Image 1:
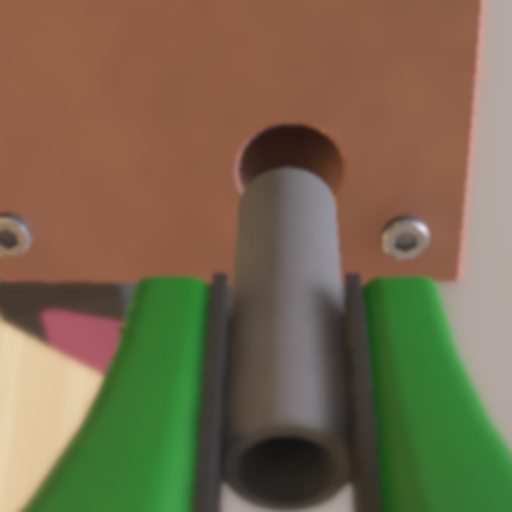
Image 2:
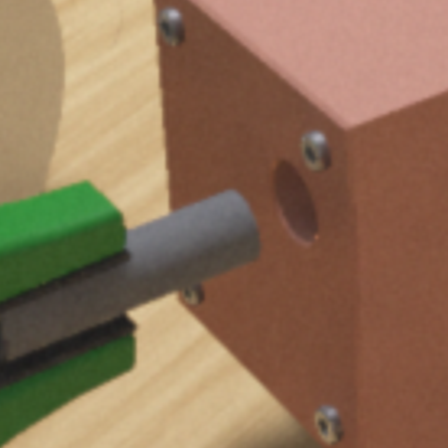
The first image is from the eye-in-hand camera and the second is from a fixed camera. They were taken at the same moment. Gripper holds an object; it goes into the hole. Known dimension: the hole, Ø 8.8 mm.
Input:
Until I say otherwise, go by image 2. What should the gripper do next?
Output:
It's lined up and straight, so slide it straight in.
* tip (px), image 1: (287, 210)
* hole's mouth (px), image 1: (291, 172)
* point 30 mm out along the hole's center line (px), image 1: (293, 418)
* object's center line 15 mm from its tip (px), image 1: (286, 328)
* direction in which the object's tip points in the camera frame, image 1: [0.00, -0.43, 0.90]
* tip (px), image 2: (241, 225)
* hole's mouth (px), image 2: (292, 202)
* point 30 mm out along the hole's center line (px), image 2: (29, 306)
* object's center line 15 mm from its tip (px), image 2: (110, 277)
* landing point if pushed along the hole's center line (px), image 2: (293, 205)
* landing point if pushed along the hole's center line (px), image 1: (287, 172)
